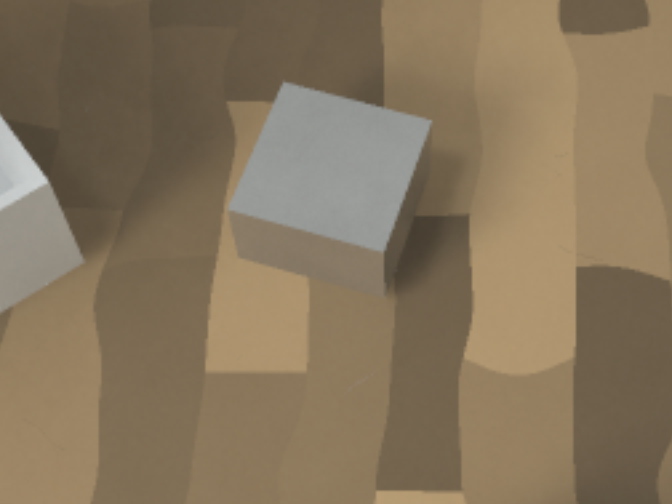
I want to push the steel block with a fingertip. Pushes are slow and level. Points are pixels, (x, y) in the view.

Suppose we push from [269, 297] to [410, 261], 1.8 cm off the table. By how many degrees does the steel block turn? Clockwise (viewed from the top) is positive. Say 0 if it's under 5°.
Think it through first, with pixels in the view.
In the view, it goes mostly right.
The center of mass is at [334, 190]. Projected to the push's height, it's at [333, 182].
The push's line passes below the center of mass.
Pushing right, below the center of mass, turns it counterclockwise.
Answer: -26
